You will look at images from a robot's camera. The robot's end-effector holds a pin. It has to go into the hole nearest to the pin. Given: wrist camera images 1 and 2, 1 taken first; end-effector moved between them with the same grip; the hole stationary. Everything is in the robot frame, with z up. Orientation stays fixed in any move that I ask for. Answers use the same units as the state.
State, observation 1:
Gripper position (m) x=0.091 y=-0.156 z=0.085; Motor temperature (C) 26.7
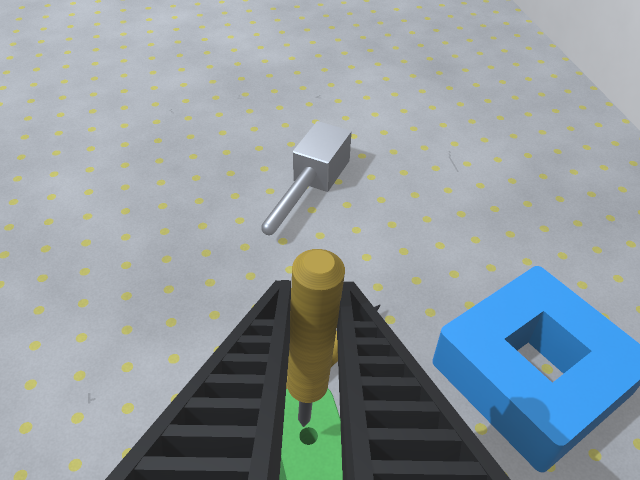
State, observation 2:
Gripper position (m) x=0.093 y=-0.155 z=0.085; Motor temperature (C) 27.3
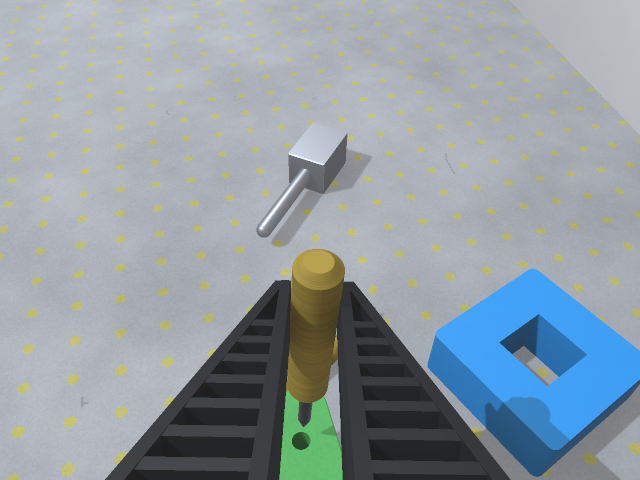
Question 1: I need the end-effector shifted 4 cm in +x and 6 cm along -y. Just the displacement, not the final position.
x=0.040 y=-0.060 z=0.000

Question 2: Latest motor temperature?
27.3 C
